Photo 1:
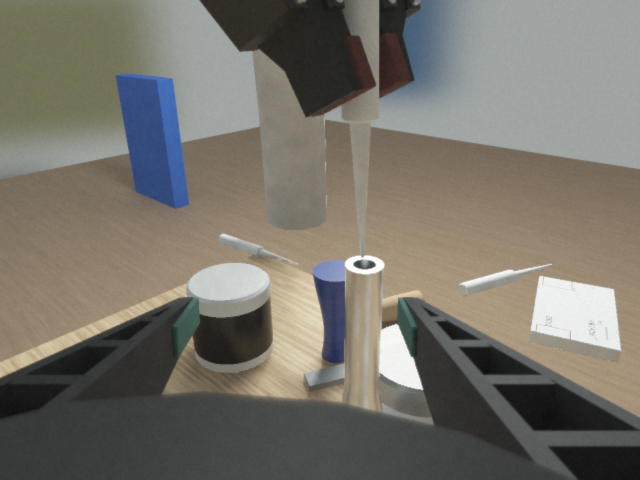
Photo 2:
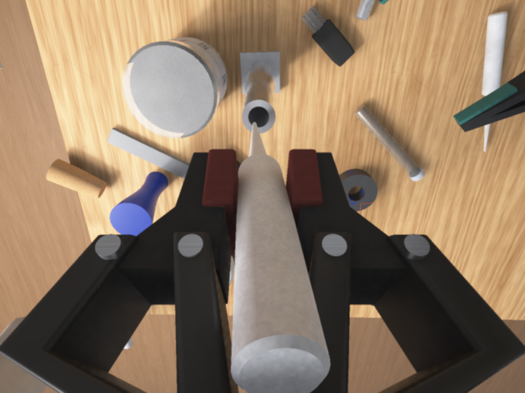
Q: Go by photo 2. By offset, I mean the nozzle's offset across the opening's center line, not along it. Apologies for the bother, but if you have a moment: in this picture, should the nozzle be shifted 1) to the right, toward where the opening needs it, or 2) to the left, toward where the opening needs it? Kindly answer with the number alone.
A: 1
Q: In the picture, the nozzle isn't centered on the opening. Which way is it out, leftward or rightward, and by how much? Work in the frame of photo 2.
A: Leftward, 1.8 mm
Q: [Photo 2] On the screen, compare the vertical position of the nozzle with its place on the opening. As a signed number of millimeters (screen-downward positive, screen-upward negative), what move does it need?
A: -2.4 mm
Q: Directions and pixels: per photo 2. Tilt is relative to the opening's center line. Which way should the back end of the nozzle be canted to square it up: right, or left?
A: It should be canted left.
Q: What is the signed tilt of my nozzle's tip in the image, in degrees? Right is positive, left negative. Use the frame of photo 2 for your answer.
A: -3°
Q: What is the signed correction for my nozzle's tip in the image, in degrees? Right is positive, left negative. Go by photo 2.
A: 3°
